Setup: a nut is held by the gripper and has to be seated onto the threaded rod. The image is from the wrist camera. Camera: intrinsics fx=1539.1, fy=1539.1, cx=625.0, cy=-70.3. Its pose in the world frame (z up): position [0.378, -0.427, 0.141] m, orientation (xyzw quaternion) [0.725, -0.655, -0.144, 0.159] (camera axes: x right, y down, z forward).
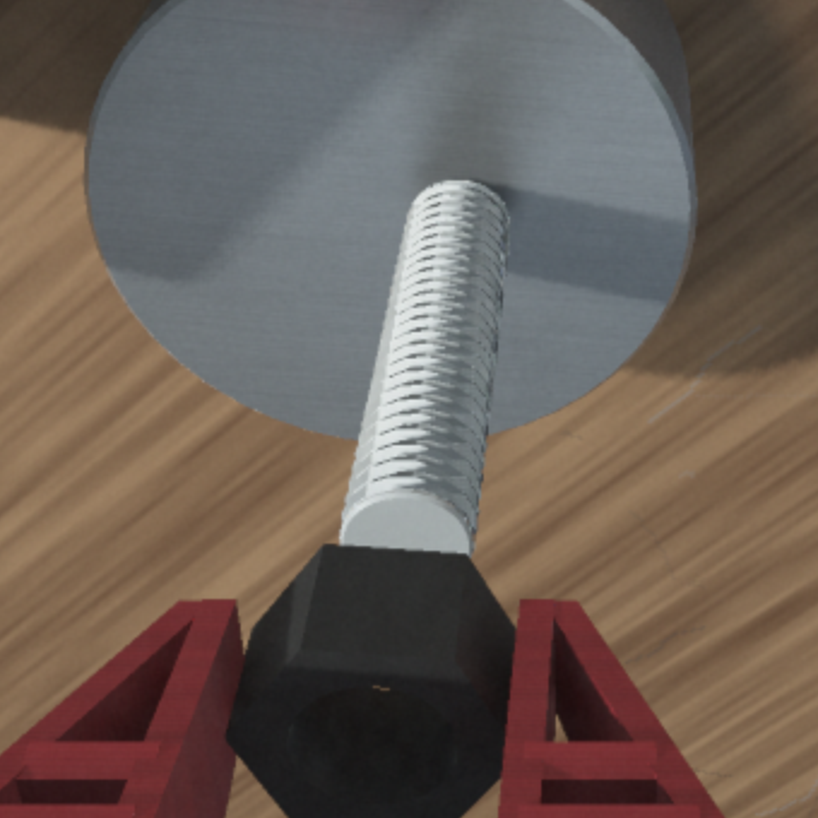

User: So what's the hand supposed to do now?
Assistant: It's lined up and straight, so push it straight on.
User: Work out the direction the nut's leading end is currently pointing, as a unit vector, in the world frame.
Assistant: [-0.01, 0.00, -1.00]
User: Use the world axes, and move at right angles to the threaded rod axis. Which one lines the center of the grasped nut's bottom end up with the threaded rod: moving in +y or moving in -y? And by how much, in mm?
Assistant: 0 mm
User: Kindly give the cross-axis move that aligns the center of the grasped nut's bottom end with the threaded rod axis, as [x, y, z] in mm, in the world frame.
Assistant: [-0.1, 0.0, 0.0]
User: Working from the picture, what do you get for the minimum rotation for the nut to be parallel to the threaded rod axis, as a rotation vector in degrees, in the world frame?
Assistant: [0, -1, 0]
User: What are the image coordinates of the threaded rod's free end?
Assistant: (406,545)
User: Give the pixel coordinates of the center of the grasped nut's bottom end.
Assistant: (391,633)
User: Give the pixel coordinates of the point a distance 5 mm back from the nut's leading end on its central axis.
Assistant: (380,698)
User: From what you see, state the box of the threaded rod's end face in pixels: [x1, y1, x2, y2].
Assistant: [339, 495, 473, 594]
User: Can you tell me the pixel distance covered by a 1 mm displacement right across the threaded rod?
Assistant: 14.0
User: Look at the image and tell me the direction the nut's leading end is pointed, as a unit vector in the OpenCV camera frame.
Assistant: [-0.01, -0.41, 0.91]
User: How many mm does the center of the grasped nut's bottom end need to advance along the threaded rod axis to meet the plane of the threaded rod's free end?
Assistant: 8 mm
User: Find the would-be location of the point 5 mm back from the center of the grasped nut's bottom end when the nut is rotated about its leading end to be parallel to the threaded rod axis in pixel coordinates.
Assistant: (380,699)
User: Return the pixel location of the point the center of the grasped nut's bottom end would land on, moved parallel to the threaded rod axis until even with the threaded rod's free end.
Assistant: (406,544)
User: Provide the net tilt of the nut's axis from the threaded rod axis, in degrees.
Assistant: 1
